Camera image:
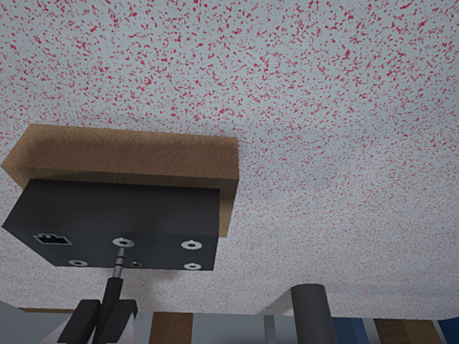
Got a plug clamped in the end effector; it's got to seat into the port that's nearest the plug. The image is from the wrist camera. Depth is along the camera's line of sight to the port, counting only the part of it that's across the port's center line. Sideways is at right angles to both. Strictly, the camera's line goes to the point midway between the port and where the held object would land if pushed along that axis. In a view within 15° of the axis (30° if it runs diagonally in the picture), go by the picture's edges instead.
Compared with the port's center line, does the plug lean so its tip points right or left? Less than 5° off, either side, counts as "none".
none
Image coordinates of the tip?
(123, 248)
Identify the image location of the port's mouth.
(123, 242)
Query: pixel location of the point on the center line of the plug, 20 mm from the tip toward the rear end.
(112, 293)
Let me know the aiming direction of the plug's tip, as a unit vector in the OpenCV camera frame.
[0.00, -0.82, 0.57]
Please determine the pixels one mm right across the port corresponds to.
2.2
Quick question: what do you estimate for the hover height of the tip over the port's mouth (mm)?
2
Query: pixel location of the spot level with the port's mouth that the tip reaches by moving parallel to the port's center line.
(124, 243)
